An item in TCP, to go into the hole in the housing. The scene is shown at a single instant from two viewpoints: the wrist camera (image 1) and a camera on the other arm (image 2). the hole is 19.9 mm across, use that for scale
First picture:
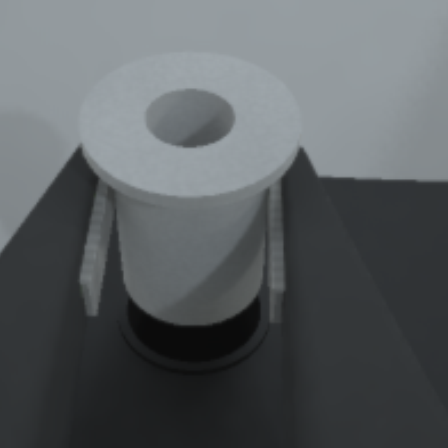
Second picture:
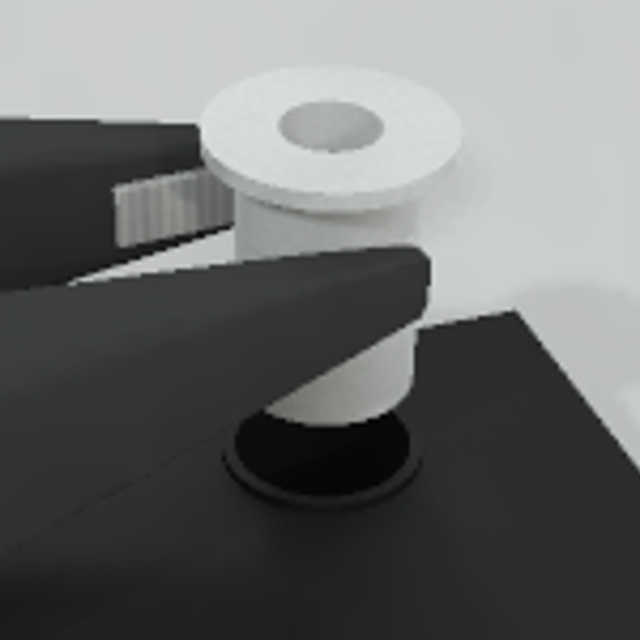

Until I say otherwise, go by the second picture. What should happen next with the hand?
It's lined up and straight, so guide it straight in.
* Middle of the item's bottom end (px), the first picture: [192, 270]
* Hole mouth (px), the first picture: [194, 308]
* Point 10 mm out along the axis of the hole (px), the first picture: [192, 269]
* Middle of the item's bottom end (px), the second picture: [324, 371]
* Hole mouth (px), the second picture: [322, 441]
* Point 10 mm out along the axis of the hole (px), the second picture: [324, 369]
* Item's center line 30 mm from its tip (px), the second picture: [330, 127]
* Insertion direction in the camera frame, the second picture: [-0.03, 0.79, 0.62]
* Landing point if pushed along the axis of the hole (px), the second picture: [322, 441]
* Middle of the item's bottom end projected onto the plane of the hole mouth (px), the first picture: [194, 309]
